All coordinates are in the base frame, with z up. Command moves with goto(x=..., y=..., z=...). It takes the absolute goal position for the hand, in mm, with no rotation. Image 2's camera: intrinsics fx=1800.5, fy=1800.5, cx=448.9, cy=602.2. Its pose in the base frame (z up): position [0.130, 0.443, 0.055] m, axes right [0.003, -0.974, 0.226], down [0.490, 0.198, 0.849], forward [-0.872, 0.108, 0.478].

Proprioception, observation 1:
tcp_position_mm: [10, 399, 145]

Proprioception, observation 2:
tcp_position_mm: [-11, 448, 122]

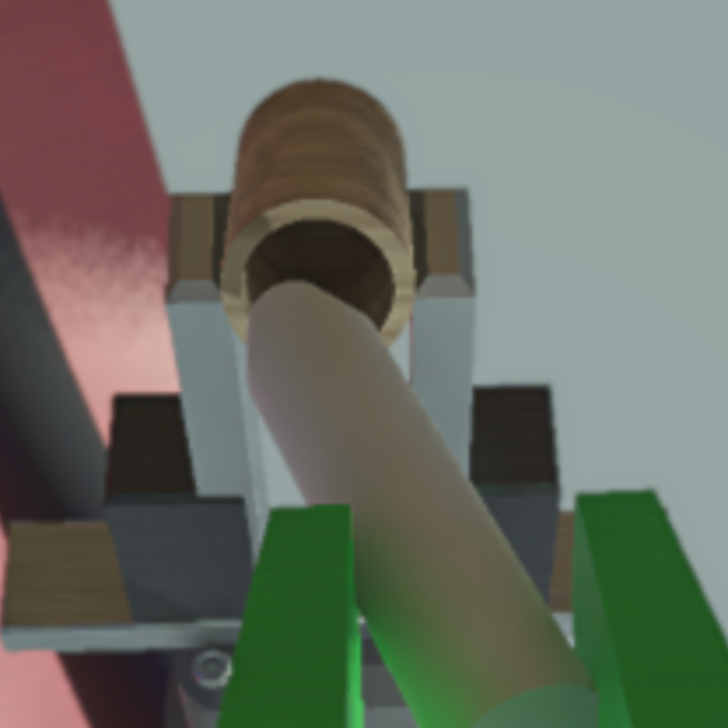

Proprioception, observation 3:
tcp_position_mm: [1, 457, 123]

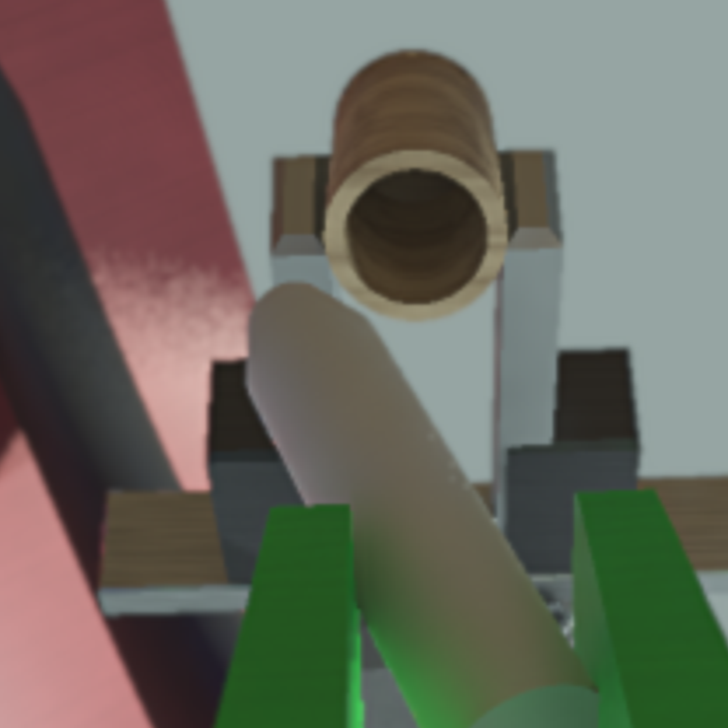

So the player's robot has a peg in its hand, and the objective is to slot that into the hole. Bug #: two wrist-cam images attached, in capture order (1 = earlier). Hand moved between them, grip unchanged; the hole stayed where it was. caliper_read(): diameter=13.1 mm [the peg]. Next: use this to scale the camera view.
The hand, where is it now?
[1, 457, 123]

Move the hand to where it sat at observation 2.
goto(x=-11, y=448, z=122)
